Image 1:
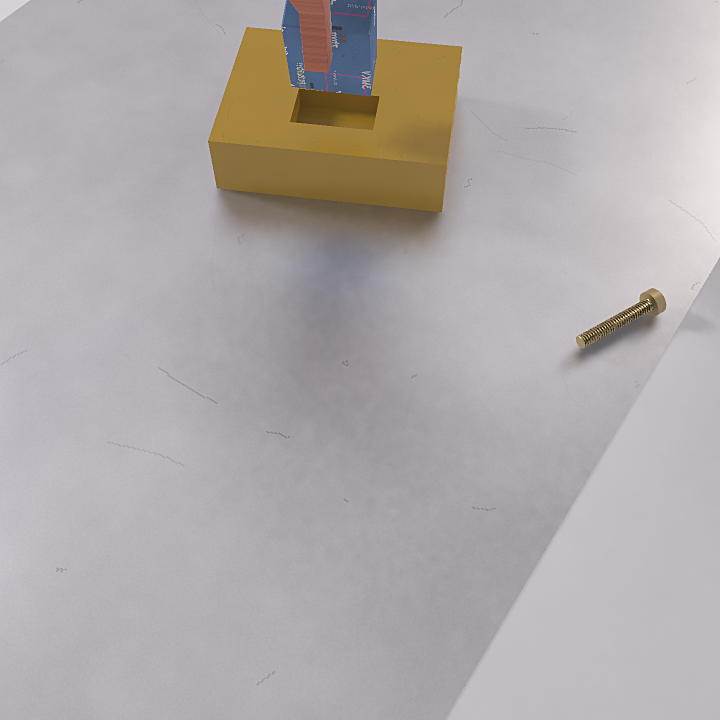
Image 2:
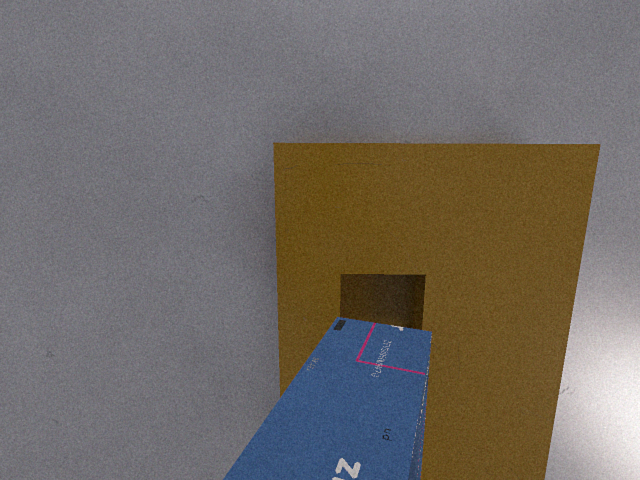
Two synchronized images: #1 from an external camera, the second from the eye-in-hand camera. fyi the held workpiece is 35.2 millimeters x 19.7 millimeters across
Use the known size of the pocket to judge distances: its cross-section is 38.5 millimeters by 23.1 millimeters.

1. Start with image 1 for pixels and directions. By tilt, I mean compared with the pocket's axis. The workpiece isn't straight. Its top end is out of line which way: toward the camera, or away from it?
toward
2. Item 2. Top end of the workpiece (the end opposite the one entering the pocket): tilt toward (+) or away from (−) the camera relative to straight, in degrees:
20°
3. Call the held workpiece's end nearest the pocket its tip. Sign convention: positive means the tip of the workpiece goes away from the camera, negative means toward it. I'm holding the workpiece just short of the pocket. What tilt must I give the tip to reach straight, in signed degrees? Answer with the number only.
-20
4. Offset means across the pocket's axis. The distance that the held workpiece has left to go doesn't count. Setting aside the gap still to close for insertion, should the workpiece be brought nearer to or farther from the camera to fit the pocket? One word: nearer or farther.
farther
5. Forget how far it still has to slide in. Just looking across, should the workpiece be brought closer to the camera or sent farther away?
farther away
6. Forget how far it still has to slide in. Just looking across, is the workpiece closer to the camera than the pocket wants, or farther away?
closer
